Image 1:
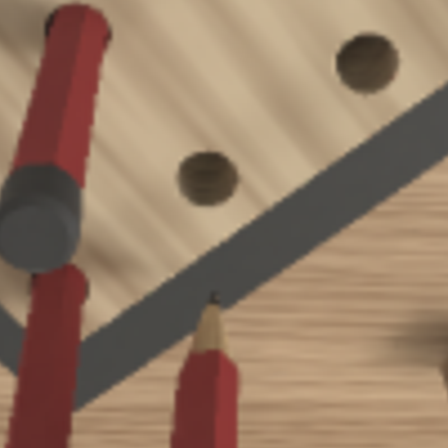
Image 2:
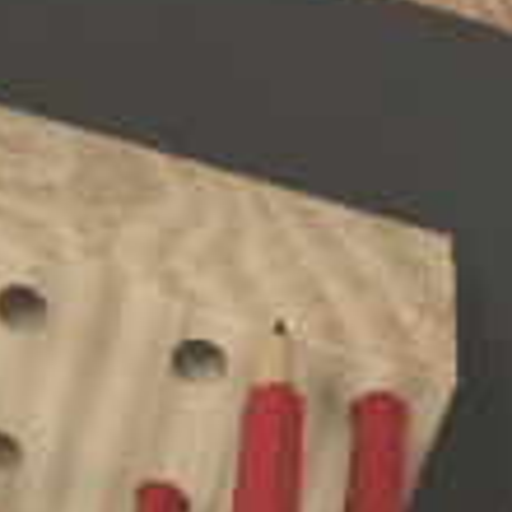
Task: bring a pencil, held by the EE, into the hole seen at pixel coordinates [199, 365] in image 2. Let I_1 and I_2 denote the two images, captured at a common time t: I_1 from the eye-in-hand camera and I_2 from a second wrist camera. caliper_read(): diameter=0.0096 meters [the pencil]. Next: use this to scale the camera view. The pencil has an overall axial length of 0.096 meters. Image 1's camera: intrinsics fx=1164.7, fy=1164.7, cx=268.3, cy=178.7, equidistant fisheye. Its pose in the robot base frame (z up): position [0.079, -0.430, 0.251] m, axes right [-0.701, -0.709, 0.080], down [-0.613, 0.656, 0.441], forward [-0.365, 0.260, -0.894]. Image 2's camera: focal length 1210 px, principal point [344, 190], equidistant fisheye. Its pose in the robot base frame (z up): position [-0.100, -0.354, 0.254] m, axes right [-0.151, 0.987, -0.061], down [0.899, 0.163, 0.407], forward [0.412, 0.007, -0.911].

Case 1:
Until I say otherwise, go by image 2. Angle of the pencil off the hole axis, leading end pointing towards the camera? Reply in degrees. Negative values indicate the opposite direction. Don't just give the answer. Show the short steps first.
Leading end at [280, 322]
30 mm back along its center line: [271, 437]
If it were straight, that would be at [258, 428]
The difference has a component of 6.2 px further from the camera
At about 5.6 px/mm, that's 6.2 / 5.6 = 1.1 mm
Its rear end leans asin(1.1 / 30) = 2° that way, so its leading end points nearer to the camera
Final answer: 2

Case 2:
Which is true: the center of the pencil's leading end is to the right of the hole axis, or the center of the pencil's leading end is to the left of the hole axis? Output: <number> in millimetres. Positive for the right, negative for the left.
11.4

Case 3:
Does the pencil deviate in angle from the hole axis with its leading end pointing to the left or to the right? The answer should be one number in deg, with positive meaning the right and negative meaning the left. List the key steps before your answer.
Leading end at [280, 322]
30 mm back along its center line: [271, 437]
If it were straight, that would be at [258, 428]
The difference has a component of 15.2 px to the right
At about 6.98 px/mm, that's 15.2 / 6.98 = 2.2 mm
Its rear end leans asin(2.2 / 30) = 4° that way, so its leading end points to the left
Final answer: -4

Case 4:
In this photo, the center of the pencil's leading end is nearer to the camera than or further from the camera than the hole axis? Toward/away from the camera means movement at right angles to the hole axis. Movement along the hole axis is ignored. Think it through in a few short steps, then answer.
Image 2: leading end at [280, 322], hole at [199, 365]
Image 1: leading end at [214, 293], hole at [206, 180]
Let g be the gap along the axis, d the offset away from image 2's camera, and s the offset to the right in image 2
s ≈ 11.4 mm
In image 2 it looks -10.6 mm out along the axis: 0.56 g + 0.83 d - 0.04 s = -10.6
In image 1 it looks 19.3 mm out along the axis: 0.44 g - 0.72 d + 0.53 s = 19.3
Solving: g = 4.8 mm, d = -15.5 mm
Final answer: Nearer
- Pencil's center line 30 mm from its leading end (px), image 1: [206, 403]
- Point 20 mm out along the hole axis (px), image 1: [210, 239]
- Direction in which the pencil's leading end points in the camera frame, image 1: [0.00, -0.46, 0.89]
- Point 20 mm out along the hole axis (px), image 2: [179, 431]
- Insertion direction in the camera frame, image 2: [0.06, -0.41, 0.91]
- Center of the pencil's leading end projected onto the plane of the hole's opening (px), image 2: [283, 308]
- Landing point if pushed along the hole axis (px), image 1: [213, 279]
